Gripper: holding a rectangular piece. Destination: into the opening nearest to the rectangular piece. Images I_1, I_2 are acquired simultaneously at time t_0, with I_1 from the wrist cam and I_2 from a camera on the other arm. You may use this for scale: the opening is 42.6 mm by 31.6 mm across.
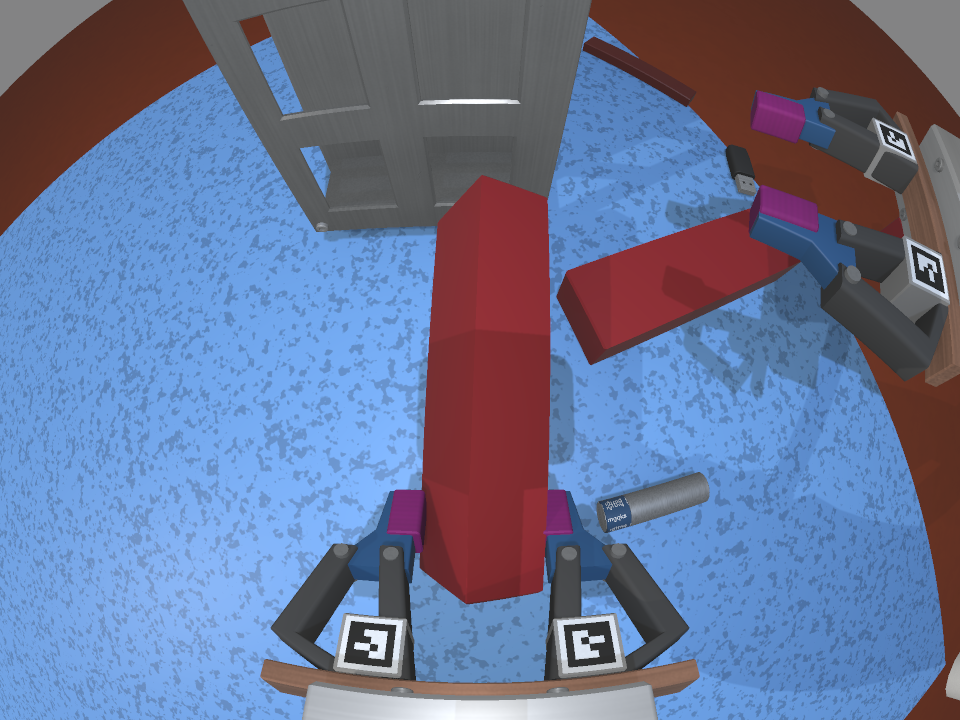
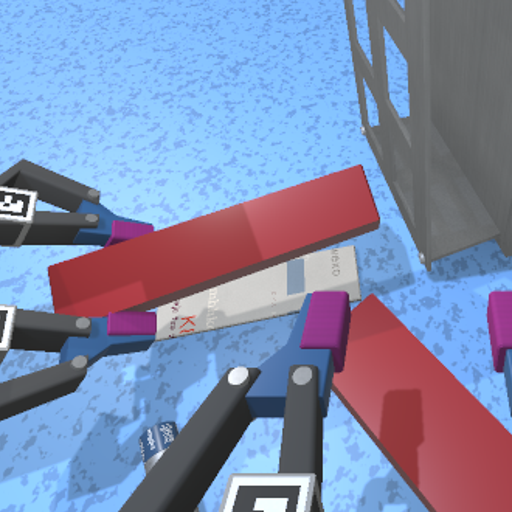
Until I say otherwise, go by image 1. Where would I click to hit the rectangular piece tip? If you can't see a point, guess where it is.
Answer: (489, 208)
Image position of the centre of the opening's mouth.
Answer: (471, 174)
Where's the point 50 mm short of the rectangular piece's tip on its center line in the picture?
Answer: (485, 336)
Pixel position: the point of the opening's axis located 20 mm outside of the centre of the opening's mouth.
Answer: (470, 214)
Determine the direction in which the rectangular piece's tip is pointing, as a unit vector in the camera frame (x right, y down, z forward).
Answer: [0.04, -0.98, 0.19]
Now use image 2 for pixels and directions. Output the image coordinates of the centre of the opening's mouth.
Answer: (401, 177)
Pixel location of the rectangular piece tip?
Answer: (371, 198)
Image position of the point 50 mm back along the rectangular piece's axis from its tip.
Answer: (268, 233)
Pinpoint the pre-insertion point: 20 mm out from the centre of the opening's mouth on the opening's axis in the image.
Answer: (363, 190)
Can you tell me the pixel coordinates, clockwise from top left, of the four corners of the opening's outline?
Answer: (387, 126), (411, 172), (414, 226), (393, 181)
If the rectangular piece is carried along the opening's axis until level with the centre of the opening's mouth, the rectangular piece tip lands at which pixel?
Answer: (406, 186)
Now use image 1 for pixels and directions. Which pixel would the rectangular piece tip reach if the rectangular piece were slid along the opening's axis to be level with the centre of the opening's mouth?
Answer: (489, 172)
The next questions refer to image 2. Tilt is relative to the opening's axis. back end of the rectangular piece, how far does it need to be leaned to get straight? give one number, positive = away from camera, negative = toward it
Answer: -4°
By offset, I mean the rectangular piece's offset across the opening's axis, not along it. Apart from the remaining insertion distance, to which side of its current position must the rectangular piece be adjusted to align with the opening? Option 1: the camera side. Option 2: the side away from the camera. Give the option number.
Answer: 2
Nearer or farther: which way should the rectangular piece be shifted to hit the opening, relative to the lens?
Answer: Farther
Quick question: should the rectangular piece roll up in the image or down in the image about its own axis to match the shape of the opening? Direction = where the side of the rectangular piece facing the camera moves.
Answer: up
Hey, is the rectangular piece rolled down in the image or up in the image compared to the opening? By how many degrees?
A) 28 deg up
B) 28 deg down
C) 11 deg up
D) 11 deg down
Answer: B
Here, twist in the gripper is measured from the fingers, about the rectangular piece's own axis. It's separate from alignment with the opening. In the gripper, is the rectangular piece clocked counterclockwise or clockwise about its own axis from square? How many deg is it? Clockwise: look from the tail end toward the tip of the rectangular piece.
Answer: clockwise, 28 deg
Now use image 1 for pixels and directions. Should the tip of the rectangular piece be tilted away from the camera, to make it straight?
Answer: Yes
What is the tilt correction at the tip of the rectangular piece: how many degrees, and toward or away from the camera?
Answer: 4° away from the camera
